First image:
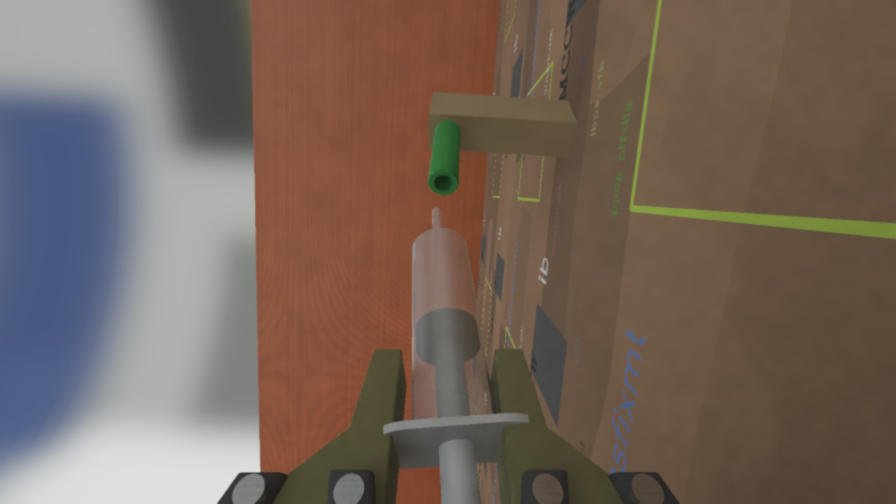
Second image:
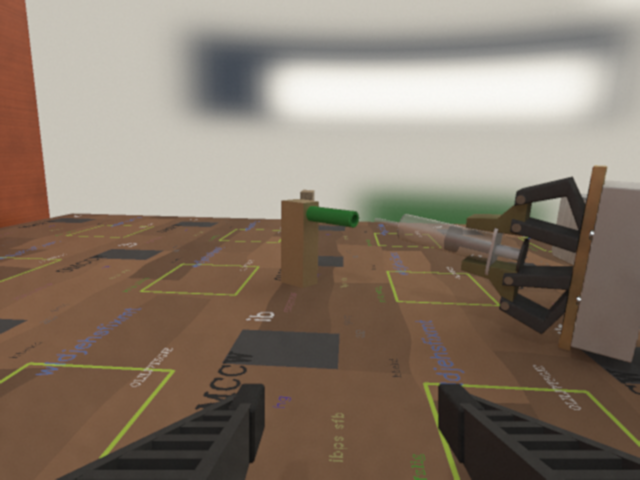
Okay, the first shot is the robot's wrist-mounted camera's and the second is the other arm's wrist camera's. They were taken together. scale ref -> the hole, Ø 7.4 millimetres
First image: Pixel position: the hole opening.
[443, 183]
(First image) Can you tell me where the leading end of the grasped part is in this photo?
[436, 211]
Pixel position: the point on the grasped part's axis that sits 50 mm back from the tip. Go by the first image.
[446, 324]
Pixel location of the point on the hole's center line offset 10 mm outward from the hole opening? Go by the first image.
[441, 198]
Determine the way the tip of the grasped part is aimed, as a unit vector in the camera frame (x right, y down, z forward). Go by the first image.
[-0.07, -0.65, 0.75]
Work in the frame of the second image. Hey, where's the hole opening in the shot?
[354, 219]
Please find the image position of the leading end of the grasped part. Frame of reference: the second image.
[375, 220]
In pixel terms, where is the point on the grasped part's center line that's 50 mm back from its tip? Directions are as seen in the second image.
[447, 237]
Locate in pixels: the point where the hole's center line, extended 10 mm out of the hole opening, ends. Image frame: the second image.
[366, 221]
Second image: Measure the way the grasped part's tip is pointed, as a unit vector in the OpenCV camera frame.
[-0.81, -0.24, 0.54]
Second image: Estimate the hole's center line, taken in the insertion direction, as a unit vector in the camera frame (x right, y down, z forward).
[-0.77, -0.14, 0.62]
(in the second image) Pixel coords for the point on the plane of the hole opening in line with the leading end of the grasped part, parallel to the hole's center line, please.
[354, 217]
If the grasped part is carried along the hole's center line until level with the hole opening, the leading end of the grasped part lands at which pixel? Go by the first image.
[439, 183]
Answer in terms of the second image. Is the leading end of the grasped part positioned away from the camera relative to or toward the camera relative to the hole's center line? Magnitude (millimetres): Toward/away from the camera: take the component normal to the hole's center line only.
Toward, 0.4 mm
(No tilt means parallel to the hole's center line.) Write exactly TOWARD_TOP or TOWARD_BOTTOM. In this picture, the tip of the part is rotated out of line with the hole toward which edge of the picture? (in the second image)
TOWARD_TOP
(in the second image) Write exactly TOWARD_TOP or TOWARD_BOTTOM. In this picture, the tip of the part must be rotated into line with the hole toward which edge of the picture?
TOWARD_BOTTOM
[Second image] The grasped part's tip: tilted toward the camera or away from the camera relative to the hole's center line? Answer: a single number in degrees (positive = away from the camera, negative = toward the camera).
-6
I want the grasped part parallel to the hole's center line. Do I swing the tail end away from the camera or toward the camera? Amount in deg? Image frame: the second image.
Toward, 6°
